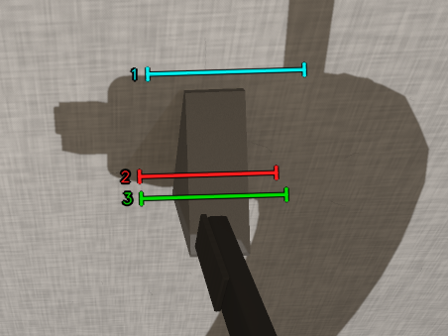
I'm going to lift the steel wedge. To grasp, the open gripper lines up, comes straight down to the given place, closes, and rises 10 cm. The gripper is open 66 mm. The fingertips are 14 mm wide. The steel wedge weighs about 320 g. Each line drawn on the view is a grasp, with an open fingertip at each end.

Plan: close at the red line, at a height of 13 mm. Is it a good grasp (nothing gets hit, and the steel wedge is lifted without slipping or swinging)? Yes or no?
Yes
